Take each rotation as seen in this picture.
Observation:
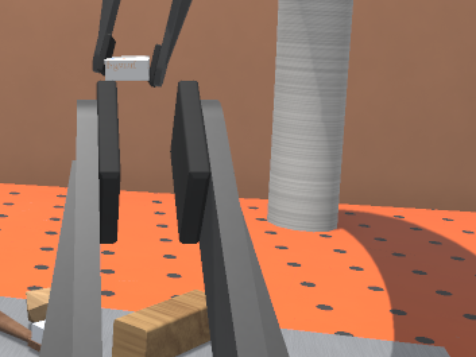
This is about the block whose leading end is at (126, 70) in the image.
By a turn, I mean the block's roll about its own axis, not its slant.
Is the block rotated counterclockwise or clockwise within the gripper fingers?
Counterclockwise

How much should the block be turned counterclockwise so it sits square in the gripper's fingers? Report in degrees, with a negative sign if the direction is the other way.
-13
